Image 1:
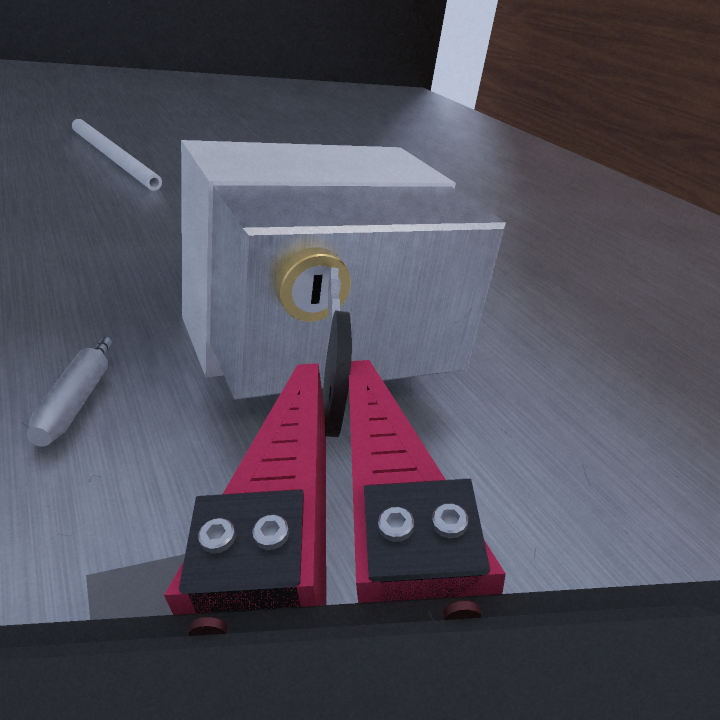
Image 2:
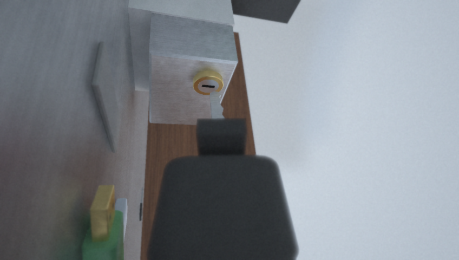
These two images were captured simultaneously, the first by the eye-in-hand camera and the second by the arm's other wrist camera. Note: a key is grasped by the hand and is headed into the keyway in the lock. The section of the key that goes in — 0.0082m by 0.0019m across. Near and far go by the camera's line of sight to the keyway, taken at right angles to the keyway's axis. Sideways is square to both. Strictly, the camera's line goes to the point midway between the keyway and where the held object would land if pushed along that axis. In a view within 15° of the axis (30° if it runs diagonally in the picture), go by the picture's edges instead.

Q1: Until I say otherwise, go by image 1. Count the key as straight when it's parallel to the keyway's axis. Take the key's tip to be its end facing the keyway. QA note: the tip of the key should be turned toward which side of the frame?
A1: Left
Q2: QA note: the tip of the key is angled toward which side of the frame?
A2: Right
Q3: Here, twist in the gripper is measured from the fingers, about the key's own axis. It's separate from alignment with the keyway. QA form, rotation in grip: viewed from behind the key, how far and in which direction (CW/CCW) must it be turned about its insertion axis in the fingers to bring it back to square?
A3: 12° CCW
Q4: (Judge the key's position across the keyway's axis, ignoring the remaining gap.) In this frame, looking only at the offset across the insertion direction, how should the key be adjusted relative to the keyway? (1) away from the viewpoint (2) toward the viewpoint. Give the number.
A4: 1
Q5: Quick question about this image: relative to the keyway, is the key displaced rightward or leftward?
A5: It's displaced rightward.
